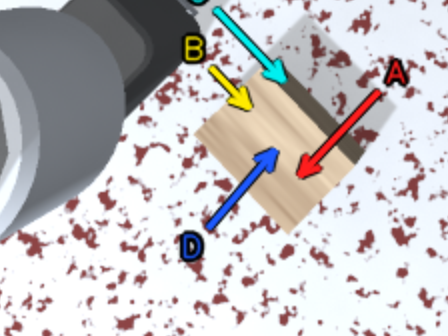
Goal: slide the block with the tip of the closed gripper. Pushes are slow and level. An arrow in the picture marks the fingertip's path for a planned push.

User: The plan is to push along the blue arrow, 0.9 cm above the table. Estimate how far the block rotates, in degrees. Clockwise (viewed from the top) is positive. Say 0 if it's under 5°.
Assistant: 0
